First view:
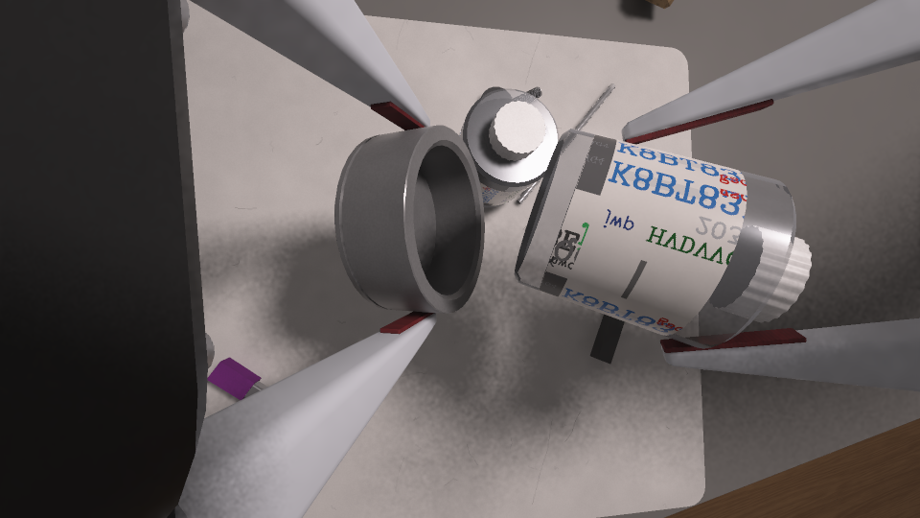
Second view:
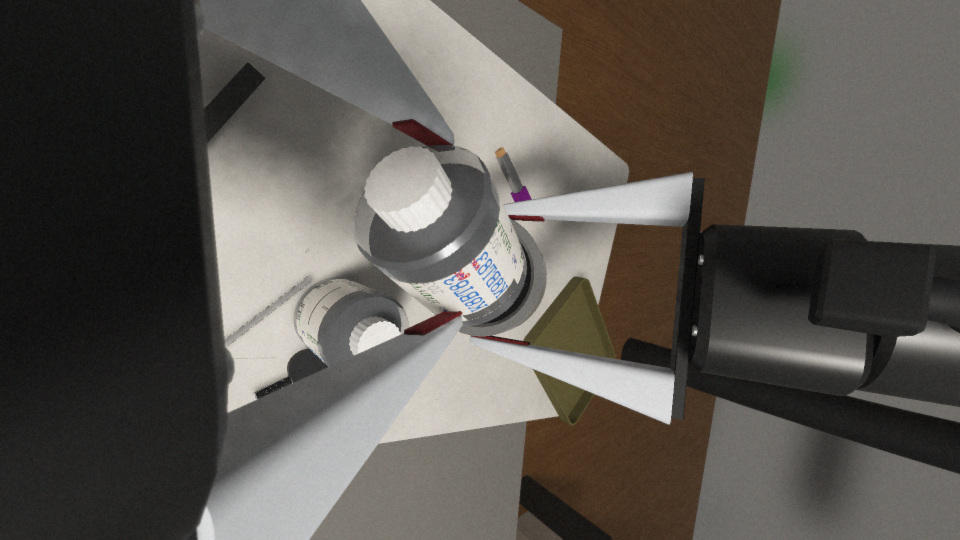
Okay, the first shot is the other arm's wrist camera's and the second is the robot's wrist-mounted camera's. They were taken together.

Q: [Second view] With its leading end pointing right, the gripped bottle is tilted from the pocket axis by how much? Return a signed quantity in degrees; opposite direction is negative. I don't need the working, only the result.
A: 5.2

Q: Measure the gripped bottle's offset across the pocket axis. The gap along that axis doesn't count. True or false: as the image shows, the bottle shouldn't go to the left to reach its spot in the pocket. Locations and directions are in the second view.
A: False

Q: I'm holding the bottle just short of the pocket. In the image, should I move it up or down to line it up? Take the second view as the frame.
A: up

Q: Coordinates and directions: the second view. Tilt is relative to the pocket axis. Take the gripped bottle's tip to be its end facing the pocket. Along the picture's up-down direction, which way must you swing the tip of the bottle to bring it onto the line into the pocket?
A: Upward

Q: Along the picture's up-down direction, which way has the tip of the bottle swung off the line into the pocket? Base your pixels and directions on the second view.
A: Downward
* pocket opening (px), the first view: (454, 221)
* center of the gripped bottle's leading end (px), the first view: (539, 207)
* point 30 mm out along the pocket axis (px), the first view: (526, 218)
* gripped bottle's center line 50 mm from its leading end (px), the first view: (687, 253)
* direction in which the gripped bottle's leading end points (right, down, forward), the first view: [-0.92, -0.33, 0.23]
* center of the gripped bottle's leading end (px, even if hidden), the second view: (473, 274)
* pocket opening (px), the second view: (480, 273)
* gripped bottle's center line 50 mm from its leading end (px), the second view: (432, 220)
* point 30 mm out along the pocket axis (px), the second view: (466, 268)
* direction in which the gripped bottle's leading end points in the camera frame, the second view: [0.31, 0.44, 0.84]
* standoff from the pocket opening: 36 mm
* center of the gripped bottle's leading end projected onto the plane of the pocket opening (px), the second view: (488, 279)
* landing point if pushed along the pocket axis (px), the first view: (447, 212)

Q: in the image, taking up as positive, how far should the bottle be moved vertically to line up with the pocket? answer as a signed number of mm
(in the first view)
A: -4 mm

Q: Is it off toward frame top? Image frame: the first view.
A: Yes
